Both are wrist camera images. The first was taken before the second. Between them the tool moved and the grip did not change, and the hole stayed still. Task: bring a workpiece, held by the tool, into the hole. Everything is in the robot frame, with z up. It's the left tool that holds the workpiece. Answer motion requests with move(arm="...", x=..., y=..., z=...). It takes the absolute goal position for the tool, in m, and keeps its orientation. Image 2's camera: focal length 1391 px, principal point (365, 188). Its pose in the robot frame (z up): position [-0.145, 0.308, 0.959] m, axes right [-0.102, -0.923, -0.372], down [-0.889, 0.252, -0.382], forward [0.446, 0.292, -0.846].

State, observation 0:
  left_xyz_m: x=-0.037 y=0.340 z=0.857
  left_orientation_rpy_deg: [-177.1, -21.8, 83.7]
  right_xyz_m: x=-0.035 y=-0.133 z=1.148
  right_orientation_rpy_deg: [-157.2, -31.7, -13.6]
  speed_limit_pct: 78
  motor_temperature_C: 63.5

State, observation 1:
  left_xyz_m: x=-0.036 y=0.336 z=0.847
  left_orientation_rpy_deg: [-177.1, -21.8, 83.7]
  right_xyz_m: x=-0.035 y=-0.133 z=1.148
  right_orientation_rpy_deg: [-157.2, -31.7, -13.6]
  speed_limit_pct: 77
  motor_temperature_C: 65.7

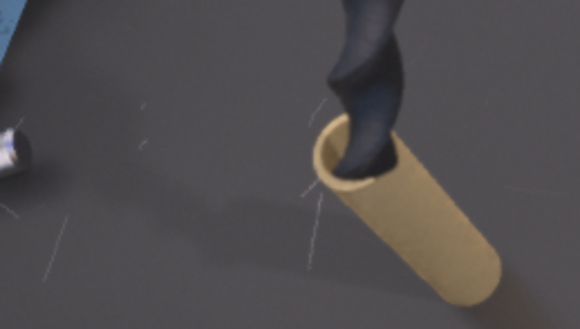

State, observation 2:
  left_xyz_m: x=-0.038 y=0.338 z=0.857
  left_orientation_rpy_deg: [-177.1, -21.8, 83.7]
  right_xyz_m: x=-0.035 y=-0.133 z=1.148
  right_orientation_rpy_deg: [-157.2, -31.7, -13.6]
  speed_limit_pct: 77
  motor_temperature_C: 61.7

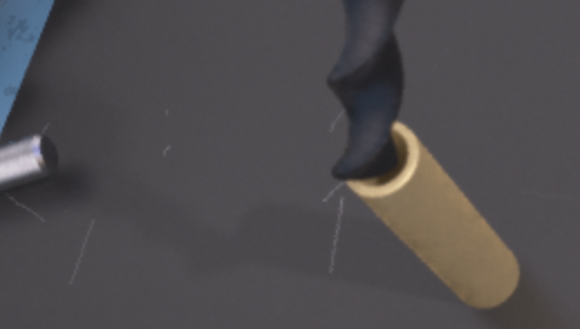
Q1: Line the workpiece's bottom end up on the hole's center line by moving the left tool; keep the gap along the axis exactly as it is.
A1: move(arm="left", x=-0.027, y=0.341, z=0.857)
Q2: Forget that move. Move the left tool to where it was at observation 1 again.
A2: move(arm="left", x=-0.036, y=0.336, z=0.847)
